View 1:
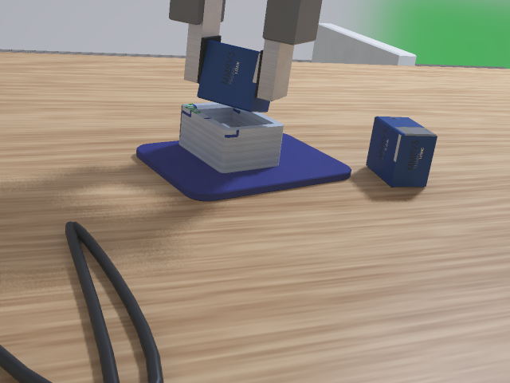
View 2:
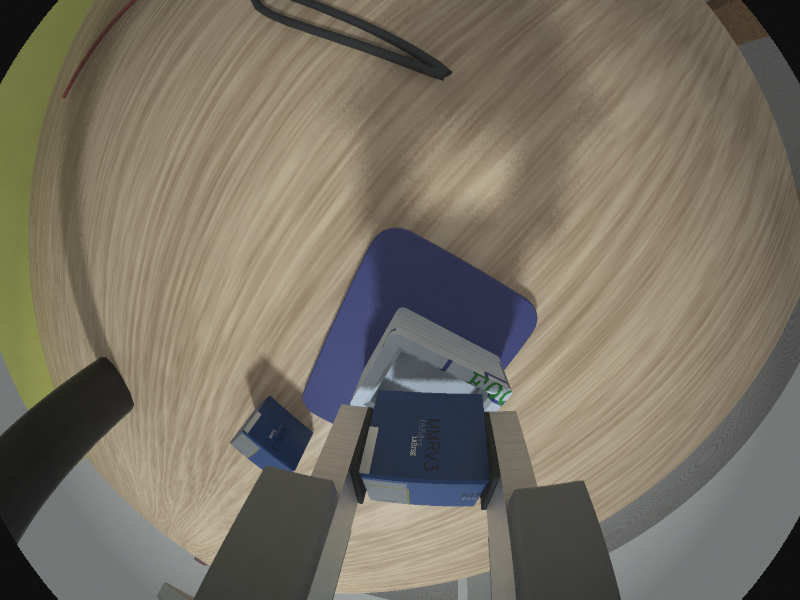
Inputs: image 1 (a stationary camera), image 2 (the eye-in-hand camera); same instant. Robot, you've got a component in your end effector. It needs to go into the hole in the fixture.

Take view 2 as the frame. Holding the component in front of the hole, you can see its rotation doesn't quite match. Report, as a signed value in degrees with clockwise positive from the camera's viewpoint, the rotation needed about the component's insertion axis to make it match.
+29 degrees
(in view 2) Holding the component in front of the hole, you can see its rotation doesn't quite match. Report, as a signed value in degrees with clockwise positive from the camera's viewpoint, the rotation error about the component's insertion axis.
-29 degrees
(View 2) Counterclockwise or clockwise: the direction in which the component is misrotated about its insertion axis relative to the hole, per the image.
counterclockwise
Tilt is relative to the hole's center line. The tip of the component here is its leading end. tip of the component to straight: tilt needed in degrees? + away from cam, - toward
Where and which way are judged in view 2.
+12°
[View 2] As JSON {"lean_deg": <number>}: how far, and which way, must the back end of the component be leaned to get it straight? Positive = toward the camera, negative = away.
{"lean_deg": 12}
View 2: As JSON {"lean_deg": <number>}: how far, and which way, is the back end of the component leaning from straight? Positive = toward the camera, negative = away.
{"lean_deg": -12}
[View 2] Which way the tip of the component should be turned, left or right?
It should be turned to the left.
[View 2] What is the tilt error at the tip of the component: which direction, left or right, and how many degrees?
Right, 2°
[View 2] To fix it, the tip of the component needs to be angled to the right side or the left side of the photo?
It needs to be angled to the left side.
